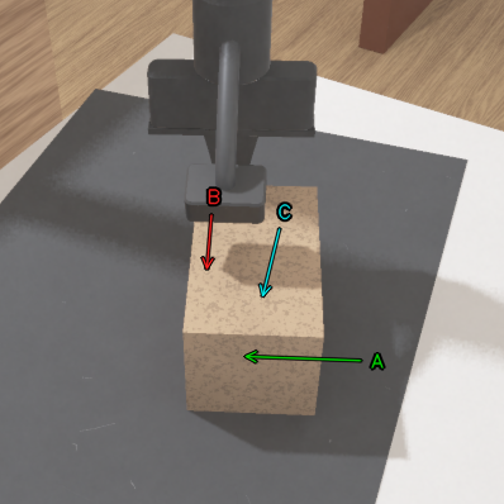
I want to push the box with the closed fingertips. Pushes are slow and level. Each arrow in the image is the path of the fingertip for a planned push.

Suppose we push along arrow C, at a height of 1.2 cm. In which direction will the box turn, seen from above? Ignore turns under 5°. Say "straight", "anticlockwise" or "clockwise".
straight
